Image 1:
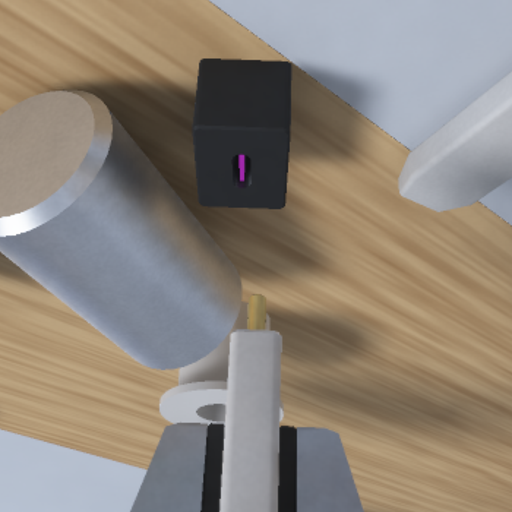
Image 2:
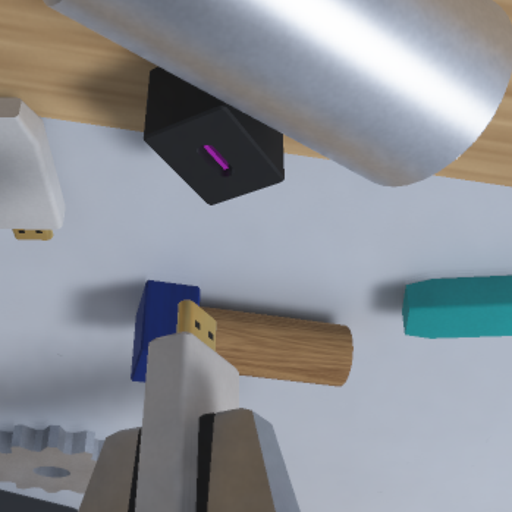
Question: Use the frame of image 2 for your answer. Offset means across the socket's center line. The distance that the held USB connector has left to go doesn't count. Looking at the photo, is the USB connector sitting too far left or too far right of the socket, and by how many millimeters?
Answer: Too far left, 2 mm

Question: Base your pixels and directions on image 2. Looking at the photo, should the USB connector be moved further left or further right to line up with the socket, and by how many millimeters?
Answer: Further right, 2 mm

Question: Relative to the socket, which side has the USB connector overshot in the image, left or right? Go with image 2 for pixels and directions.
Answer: Left

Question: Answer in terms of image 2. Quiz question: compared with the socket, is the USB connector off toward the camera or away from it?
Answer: Away from it

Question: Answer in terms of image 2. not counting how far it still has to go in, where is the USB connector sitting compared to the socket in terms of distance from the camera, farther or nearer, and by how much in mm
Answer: farther, 3 mm

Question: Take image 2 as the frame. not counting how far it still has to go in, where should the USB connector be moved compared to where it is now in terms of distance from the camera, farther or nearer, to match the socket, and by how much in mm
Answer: nearer, 3 mm
